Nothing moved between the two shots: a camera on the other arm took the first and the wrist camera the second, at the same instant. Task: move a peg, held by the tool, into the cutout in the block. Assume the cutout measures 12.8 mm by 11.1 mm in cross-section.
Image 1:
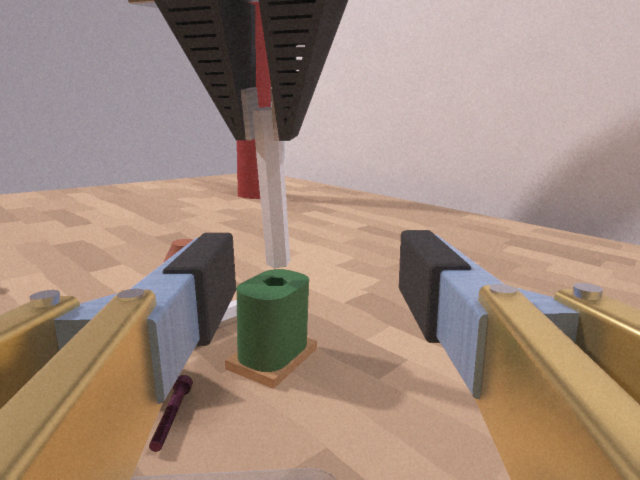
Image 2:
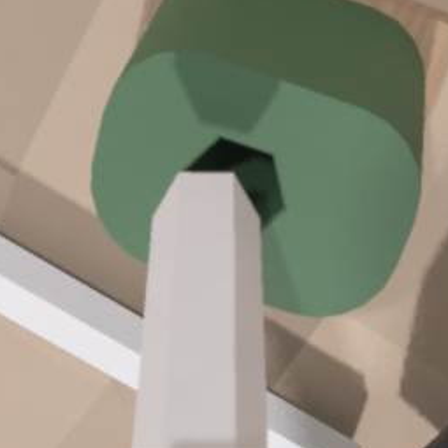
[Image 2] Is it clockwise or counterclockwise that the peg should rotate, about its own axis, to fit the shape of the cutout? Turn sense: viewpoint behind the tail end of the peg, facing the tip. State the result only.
clockwise
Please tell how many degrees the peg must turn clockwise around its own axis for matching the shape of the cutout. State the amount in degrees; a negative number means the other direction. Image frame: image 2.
15
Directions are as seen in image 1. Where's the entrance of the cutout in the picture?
[275, 281]
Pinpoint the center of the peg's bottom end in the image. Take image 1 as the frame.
[278, 263]
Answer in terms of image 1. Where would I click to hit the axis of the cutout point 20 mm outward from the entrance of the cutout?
[276, 243]
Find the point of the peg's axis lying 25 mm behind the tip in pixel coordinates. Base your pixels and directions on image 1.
[274, 216]
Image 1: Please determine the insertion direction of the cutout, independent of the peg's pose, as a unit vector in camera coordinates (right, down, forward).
[-0.04, 0.96, 0.29]
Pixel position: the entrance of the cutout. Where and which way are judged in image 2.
[233, 190]
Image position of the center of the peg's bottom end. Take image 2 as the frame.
[206, 216]
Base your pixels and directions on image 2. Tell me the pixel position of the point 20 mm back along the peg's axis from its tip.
[204, 306]
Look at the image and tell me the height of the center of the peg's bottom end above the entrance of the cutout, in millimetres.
9 mm
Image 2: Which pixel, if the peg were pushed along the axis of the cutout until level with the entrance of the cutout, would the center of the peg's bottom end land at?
[217, 184]
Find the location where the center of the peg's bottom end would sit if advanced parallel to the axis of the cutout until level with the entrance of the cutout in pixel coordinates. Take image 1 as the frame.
[278, 280]
